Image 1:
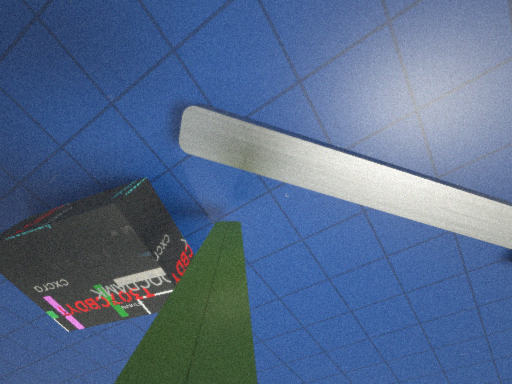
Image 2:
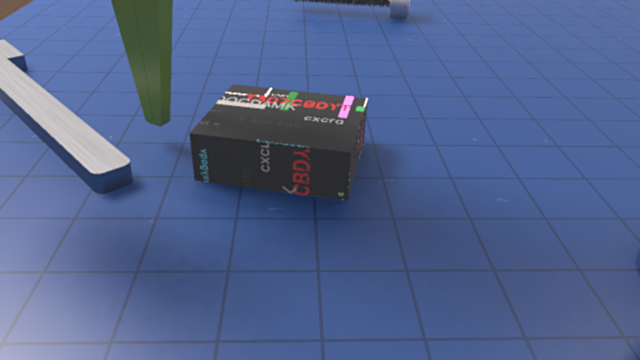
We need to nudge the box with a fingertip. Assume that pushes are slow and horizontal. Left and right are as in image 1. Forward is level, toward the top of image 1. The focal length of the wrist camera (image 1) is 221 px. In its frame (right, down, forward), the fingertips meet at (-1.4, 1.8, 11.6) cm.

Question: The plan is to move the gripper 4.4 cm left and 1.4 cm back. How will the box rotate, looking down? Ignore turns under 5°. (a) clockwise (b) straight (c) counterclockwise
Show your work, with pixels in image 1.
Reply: The push goes from (229, 225) to (152, 245).
In image 1, it goes mostly left.
The center of mass is at (104, 259).
The push's line passes through the center of mass.
Pushing left, through the center of mass, slides it with almost no turn.
Answer: b

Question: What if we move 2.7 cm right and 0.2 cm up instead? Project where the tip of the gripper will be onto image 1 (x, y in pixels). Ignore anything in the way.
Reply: (282, 229)

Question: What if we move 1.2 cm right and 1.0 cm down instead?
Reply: (253, 215)

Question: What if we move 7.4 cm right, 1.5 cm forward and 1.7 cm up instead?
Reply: (399, 223)

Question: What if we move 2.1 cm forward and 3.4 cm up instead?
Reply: (212, 234)

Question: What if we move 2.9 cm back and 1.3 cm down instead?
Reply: (234, 251)
